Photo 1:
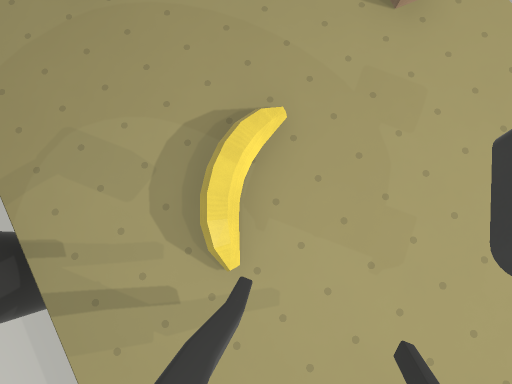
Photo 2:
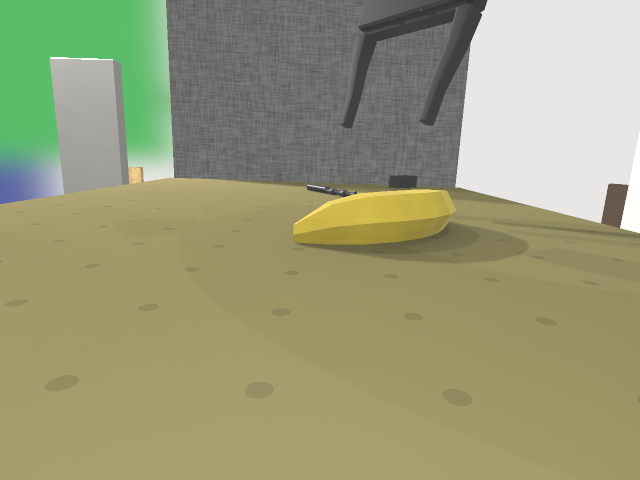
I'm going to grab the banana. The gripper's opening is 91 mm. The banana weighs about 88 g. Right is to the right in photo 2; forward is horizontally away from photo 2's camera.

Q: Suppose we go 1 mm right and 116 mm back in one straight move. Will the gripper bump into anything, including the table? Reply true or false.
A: false
